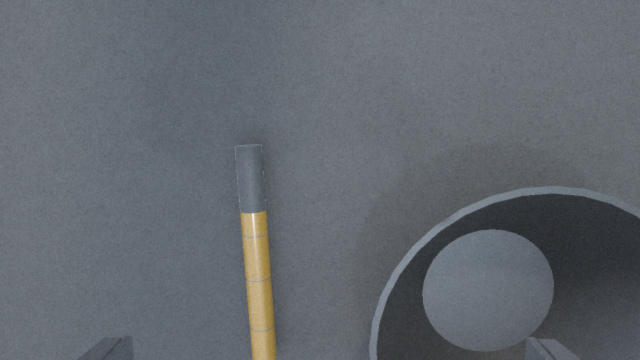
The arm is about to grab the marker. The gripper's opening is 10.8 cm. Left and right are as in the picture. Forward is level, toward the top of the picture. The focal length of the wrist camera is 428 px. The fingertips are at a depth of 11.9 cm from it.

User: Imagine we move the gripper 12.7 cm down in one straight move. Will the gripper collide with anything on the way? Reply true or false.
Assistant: true

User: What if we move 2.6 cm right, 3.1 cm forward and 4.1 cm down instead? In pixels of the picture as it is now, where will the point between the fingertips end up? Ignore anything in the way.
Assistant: [401, 208]

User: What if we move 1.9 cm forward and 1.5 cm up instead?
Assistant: [328, 315]
